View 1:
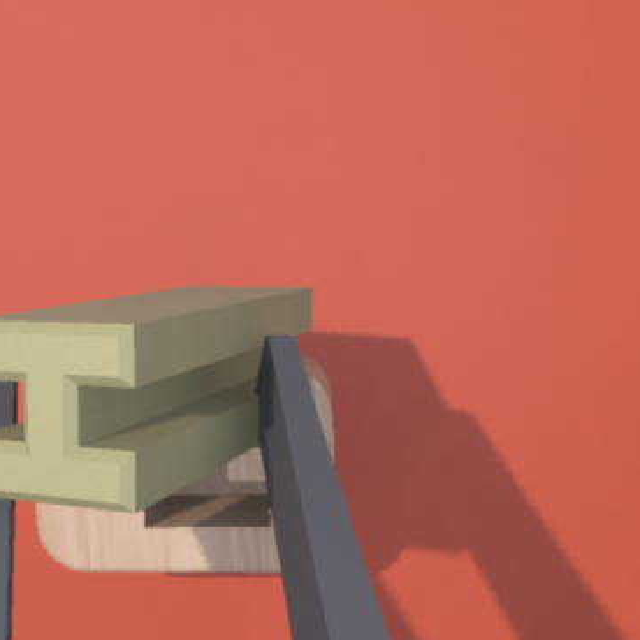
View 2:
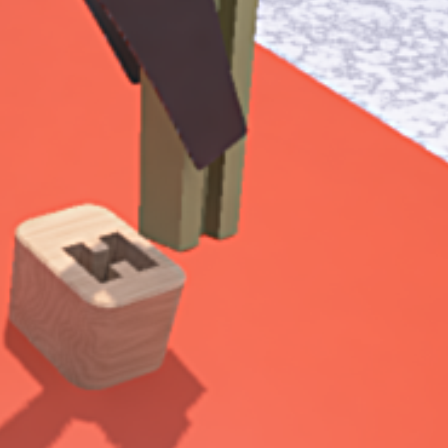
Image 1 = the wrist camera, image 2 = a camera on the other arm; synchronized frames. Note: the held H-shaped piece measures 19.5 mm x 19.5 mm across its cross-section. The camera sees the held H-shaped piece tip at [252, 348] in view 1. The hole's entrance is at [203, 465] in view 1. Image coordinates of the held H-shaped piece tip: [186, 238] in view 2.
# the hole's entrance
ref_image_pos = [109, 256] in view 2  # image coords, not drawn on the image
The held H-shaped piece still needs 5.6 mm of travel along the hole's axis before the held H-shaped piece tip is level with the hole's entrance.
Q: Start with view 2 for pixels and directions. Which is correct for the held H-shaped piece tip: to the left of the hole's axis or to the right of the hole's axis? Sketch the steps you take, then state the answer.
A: Tip at [186, 238], hole at [109, 256]
Gap along the axis ≈ 5.6 mm
Pushed straight in, it lands at [182, 255]
Its miss has a component of 70.4 px to the right
Scale that way ≈ 3.48 px/mm
Offset = 70.4 / 3.48 = 20.2 mm
Answer: right
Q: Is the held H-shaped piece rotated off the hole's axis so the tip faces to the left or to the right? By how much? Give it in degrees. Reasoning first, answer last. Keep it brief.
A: Tip at [186, 238]
10 mm back along its center line: [188, 202]
If it were straight, that would be at [195, 204]
The difference has a component of 7.3 px to the left
At about 3.68 px/mm, that's 7.3 / 3.68 = 2.0 mm
Its rear end leans asin(2.0 / 10) = 12° that way, so its tip points to the right
Answer: 12 degrees right
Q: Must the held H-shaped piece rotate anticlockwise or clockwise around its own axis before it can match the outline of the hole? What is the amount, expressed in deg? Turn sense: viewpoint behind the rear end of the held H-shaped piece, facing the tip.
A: 3 degrees anticlockwise
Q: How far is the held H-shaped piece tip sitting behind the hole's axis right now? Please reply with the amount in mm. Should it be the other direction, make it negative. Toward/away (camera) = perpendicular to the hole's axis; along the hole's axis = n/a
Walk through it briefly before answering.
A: Tip at [186, 238], hole at [109, 256]
Gap along the axis ≈ 5.6 mm
Pushed straight in, it lands at [182, 255]
Its miss has a component of 12.2 px away from the viewer
Scale that way ≈ 1.86 px/mm
Offset = 12.2 / 1.86 = 6.6 mm
Answer: +6.6
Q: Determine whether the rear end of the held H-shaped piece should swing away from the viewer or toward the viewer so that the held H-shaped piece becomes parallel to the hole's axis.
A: toward
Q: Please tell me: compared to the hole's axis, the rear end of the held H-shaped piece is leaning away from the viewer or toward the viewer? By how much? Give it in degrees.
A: 10 degrees away
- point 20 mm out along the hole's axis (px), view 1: [188, 488]
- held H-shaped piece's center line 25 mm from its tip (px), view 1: [192, 367]
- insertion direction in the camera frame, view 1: [0.24, -0.08, 0.97]
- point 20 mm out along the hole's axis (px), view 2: [122, 190]
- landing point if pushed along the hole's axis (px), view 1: [254, 346]
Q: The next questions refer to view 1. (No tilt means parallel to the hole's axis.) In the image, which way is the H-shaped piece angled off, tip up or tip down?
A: Tip up
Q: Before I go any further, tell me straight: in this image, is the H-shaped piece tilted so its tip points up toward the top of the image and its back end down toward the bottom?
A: Yes
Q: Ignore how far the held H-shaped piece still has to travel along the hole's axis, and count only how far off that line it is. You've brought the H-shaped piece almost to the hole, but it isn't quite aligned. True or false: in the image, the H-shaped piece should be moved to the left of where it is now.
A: True
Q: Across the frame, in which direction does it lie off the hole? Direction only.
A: right
